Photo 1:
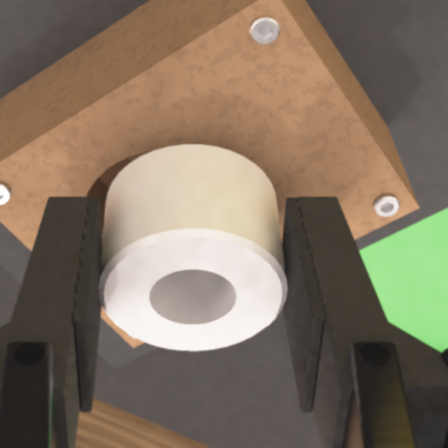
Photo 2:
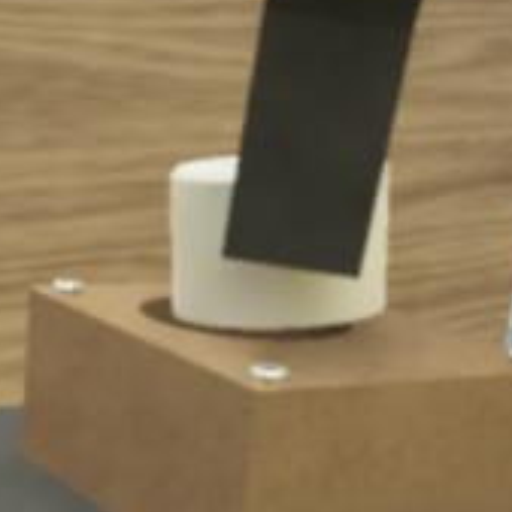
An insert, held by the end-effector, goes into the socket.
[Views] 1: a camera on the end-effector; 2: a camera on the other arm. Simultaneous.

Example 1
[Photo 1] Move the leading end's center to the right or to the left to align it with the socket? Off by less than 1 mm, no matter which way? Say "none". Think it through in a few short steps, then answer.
Leading end at (191, 208), socket at (168, 221)
Gap along the axis ≈ 2.8 mm
Pushed straight in, it lands at (190, 200)
Its miss has a component of 22.5 px to the right
Scale that way ≈ 4.55 px/mm
Offset = 22.5 / 4.55 = 4.9 mm
=> left

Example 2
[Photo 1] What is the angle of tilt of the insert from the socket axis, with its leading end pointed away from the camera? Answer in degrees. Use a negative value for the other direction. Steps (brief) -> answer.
Leading end at (191, 208)
20 mm back along its center line: (192, 280)
If it were straight, that would be at (193, 272)
The difference has a component of 8.9 px further from the camera
At about 3.76 px/mm, that's 8.9 / 3.76 = 2.4 mm
Its back end leans asin(2.4 / 20) = 7° that way, so its leading end points nearer to the camera
=> -7

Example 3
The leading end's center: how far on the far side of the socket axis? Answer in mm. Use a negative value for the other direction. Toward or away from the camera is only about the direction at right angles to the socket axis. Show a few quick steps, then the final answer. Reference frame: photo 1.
Photo 1: leading end at (191, 208), socket at (168, 221)
Photo 2: leading end at (277, 307), socket at (244, 315)
Let g be the gap along the axis, d the offset away from photo 1's camera, and s the offset to the right in photo 1
s ≈ 4.9 mm
In photo 1 it looks -2.6 mm out along the axis: 0.63 g + 0.78 d - 0.02 s = -2.6
In photo 2 it looks 1.9 mm out along the axis: 0.98 g - 0.19 s = 1.9
Solving: g = 2.9 mm, d = -5.5 mm
=> -5.5
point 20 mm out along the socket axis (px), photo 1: (168, 283)
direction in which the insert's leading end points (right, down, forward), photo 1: [0.01, -0.68, 0.74]
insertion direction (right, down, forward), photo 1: [0.00, -0.59, 0.81]
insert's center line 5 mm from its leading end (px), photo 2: (277, 279)
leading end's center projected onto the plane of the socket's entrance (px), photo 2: (275, 324)

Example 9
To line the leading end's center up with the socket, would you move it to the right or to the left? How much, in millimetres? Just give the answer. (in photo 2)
5.7 mm left

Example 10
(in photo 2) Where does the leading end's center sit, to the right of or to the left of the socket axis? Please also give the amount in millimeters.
5.7 mm right

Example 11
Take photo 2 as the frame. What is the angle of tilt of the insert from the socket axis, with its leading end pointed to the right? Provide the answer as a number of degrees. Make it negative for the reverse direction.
7

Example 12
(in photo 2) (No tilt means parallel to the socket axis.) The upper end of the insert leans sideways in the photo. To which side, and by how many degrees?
Left, 7°
